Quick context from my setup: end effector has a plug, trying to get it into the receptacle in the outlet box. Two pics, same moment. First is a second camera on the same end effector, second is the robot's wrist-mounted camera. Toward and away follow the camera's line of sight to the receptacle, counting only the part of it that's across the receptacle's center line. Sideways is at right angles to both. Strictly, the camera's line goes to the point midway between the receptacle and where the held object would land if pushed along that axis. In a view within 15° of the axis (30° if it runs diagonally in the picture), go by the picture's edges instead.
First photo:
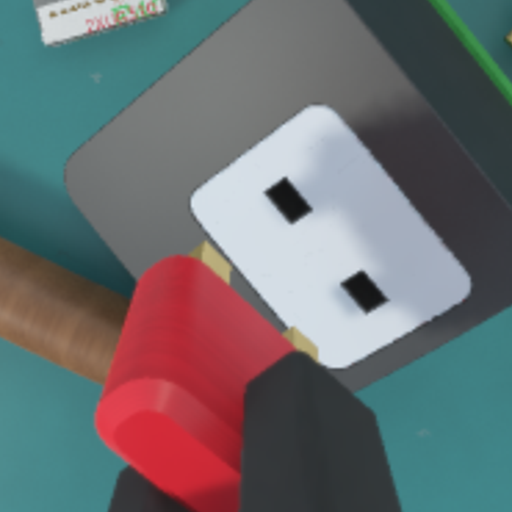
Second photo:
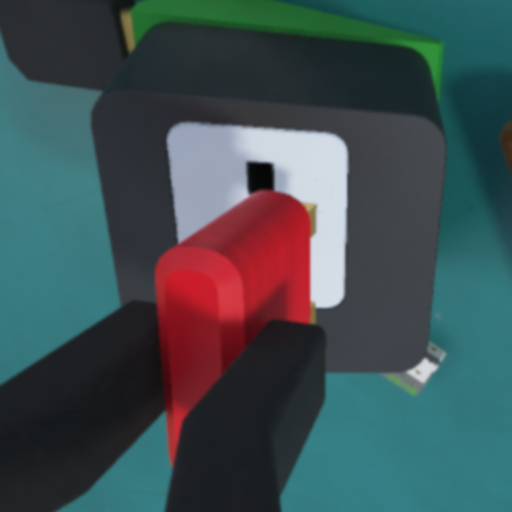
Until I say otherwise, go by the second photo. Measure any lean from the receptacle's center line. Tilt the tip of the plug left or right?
Left

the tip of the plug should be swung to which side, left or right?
left

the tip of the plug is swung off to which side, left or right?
right

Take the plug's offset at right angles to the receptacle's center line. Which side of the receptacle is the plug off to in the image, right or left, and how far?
Right, 10 mm

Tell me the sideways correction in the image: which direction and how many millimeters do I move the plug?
Left, 10 mm

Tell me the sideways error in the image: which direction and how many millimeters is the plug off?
Right, 10 mm

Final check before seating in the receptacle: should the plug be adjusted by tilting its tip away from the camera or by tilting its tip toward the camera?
It should be adjusted by tilting its tip 8° toward the camera.

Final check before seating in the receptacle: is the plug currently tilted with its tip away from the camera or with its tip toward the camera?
It is tilted with its tip 8° away from the camera.

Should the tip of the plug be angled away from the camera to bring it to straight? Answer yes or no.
no
